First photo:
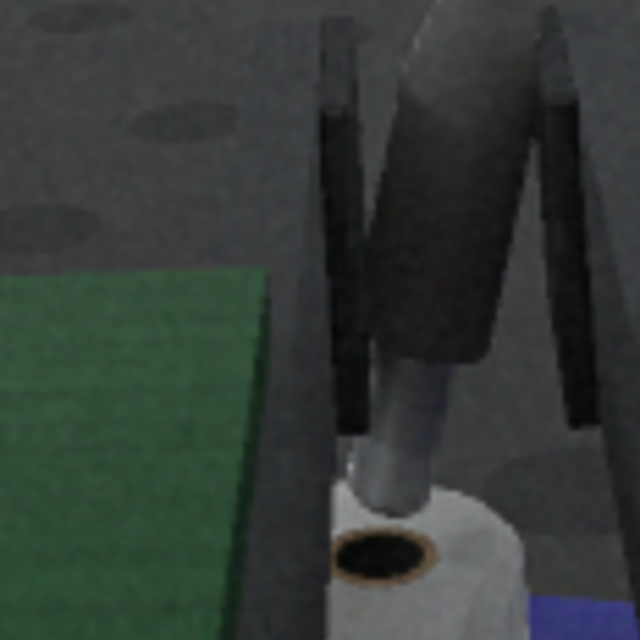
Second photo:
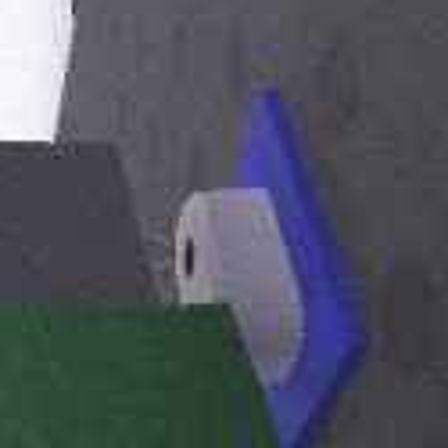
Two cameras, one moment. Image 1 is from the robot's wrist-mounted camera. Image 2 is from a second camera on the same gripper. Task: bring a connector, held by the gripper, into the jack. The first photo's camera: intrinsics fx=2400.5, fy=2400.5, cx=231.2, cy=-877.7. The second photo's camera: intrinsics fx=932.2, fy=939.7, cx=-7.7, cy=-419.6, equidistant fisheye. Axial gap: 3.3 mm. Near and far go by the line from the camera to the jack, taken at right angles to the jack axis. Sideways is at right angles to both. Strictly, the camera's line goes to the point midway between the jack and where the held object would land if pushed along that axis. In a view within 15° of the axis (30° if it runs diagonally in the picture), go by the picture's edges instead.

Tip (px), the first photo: (384, 503)
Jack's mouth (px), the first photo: (379, 556)
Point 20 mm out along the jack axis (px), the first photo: (358, 236)
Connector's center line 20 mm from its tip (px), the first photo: (449, 192)
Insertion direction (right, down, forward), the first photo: [0.06, 0.99, -0.10]
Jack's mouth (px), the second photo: (189, 257)
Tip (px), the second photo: (169, 255)
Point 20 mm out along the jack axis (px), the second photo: (60, 259)
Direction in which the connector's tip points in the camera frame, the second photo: [0.94, 0.34, -0.03]
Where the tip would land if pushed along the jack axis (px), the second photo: (189, 254)
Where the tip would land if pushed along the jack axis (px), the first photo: (387, 556)
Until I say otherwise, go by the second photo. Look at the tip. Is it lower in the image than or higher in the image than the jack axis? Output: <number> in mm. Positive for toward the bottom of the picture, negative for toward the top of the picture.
-0.5
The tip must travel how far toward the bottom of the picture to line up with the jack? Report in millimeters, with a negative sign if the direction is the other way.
0.5
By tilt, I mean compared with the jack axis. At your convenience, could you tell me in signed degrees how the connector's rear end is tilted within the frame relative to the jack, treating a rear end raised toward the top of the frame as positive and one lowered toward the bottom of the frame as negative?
+13°
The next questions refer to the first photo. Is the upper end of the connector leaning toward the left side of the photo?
No
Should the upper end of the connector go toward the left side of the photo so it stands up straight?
Yes
